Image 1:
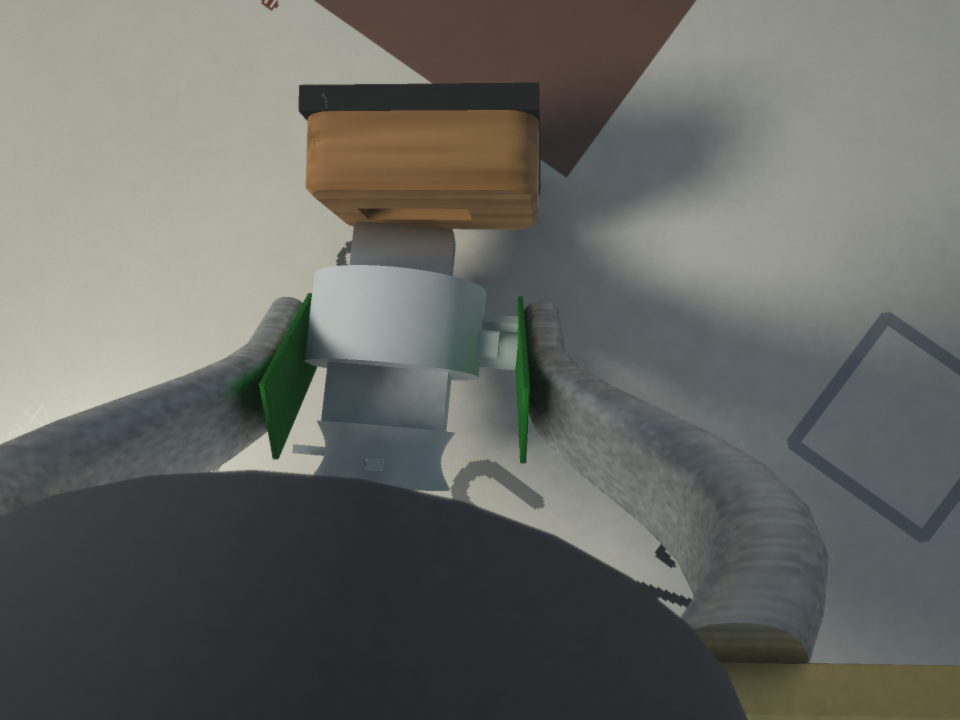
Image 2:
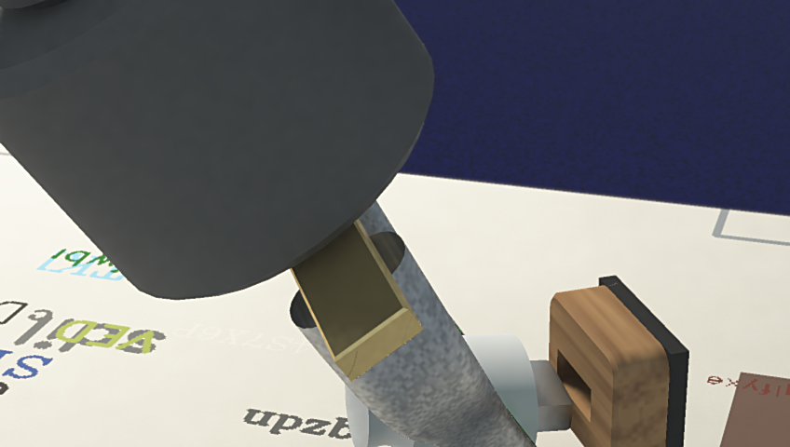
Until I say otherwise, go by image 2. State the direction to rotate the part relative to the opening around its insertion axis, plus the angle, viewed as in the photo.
counterclockwise, 4°
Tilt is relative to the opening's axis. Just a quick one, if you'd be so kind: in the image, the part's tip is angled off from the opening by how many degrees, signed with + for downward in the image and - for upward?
+6°
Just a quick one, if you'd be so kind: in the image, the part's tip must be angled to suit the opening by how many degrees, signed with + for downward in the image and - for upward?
-6°
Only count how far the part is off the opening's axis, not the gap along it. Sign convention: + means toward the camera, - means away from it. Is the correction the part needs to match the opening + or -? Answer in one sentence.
The correction is +.
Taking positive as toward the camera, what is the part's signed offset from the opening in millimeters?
-3.7 mm
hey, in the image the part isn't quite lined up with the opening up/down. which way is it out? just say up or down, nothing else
down
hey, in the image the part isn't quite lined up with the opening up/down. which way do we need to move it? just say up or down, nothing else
up
